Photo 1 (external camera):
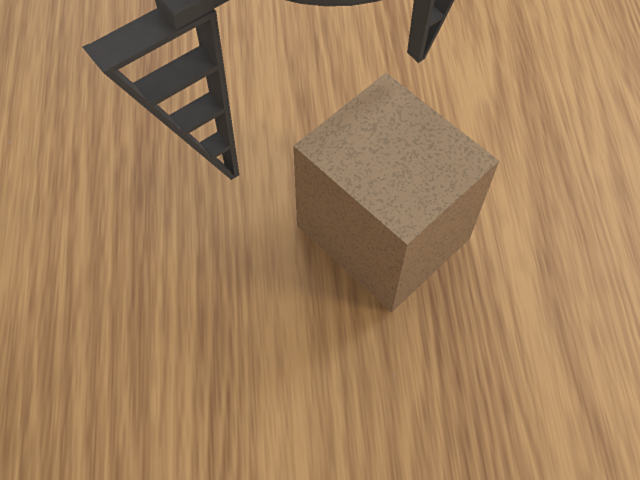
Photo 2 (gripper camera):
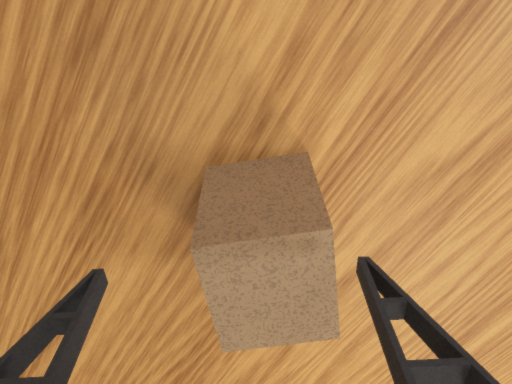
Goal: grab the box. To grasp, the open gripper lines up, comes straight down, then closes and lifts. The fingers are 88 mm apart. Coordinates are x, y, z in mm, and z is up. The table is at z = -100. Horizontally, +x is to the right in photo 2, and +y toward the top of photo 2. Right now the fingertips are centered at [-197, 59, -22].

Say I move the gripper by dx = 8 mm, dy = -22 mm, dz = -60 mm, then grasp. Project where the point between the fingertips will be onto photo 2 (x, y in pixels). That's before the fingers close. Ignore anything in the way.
[251, 221]

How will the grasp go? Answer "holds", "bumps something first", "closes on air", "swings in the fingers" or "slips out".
holds

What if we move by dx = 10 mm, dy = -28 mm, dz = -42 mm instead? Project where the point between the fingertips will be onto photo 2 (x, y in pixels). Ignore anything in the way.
[256, 253]

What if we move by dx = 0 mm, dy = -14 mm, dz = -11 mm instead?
[233, 278]

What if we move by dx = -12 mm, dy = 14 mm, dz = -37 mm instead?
[204, 183]

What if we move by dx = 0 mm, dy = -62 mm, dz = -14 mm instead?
[236, 349]

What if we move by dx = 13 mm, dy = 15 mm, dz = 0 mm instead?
[269, 235]

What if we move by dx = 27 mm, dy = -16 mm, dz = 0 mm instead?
[304, 301]

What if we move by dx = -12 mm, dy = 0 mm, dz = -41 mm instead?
[207, 206]
